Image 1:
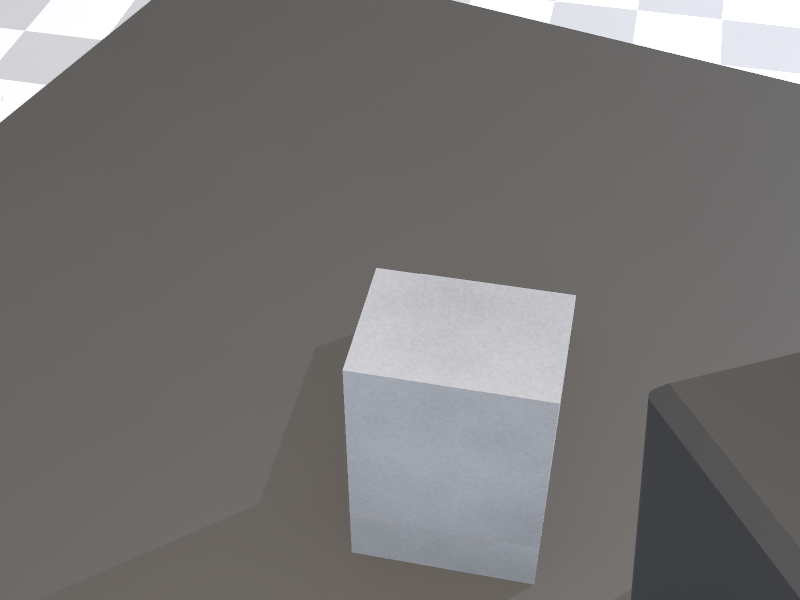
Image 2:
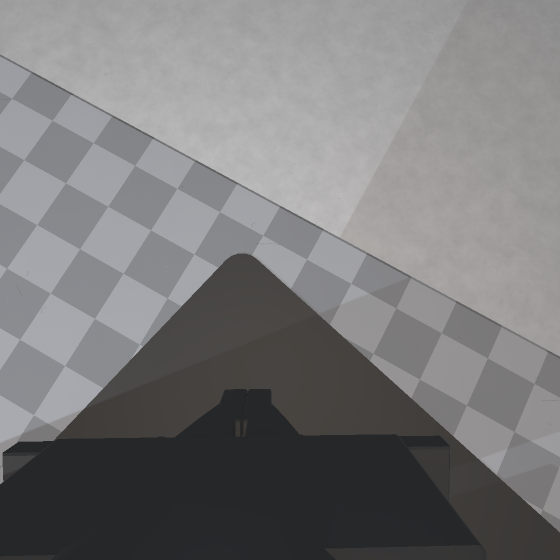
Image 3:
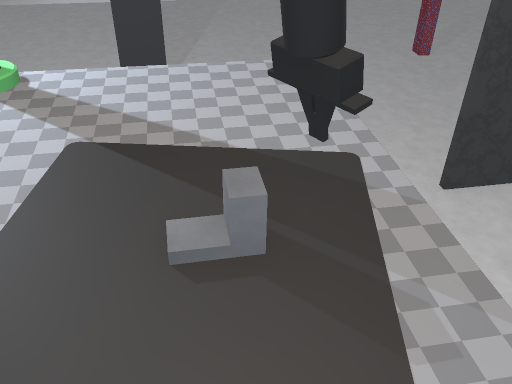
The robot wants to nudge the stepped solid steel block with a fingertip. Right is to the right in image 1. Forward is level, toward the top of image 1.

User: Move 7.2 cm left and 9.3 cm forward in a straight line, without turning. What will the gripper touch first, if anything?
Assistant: The stepped solid steel block
